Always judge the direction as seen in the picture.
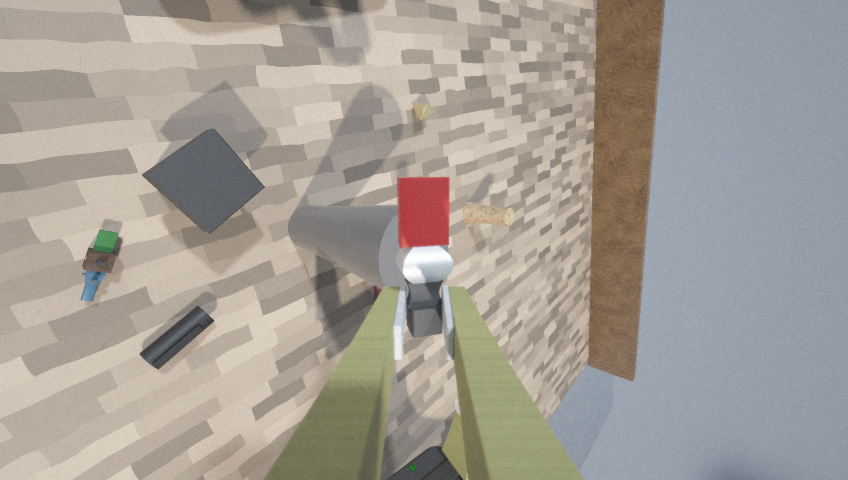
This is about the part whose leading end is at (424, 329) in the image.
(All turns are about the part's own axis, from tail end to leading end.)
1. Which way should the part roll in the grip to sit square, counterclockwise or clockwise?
Clockwise
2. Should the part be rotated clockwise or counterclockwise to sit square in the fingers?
Clockwise
